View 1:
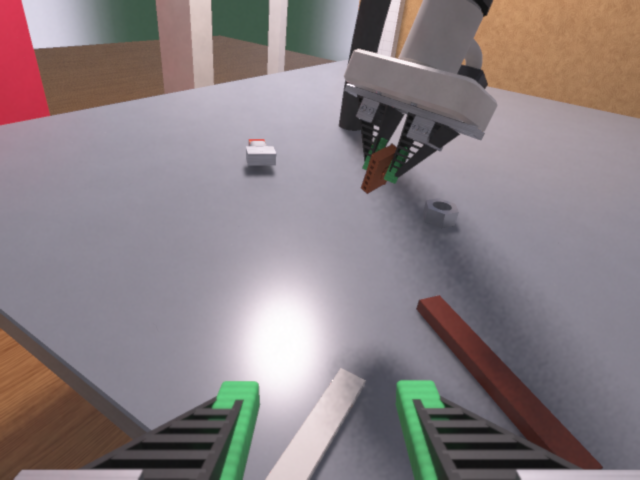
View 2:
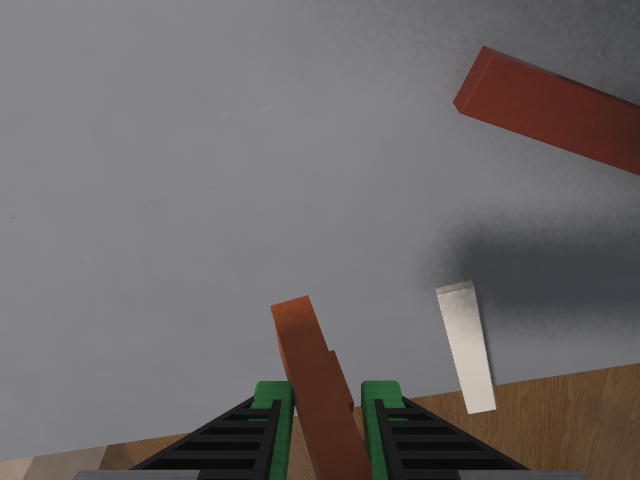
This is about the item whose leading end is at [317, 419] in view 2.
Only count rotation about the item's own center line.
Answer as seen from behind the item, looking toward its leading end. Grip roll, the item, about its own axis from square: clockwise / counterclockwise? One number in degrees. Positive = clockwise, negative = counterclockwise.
-19
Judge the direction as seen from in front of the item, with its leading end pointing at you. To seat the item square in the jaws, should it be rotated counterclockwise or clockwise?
Counterclockwise
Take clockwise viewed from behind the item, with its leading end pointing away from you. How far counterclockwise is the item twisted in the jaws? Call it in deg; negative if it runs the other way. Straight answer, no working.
19
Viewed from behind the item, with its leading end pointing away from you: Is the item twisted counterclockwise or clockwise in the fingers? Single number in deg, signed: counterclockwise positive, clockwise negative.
19
